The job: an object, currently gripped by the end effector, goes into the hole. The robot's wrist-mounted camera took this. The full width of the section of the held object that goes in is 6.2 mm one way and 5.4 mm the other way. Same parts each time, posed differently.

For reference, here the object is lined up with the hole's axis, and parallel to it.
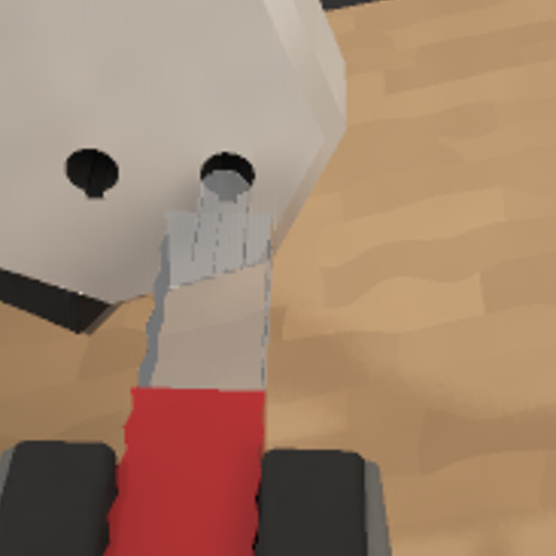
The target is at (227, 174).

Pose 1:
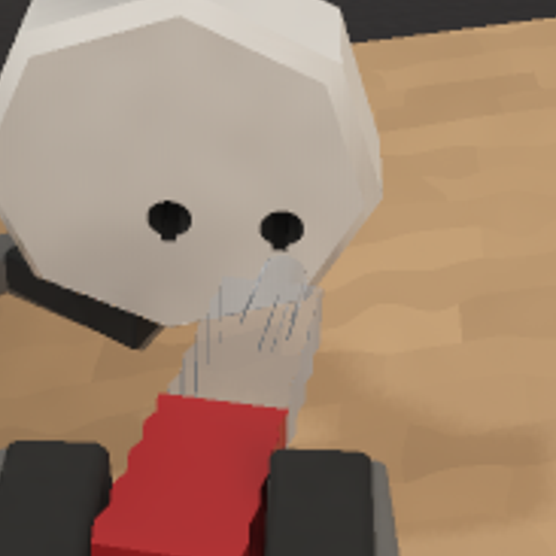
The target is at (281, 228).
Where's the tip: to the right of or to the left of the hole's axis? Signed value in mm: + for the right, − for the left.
0.6
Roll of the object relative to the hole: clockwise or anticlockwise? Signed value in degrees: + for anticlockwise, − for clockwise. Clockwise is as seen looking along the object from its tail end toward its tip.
4
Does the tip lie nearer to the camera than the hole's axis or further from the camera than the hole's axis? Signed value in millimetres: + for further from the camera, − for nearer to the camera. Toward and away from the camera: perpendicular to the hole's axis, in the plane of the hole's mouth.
-9.7
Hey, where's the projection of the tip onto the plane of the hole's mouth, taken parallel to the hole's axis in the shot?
(288, 169)
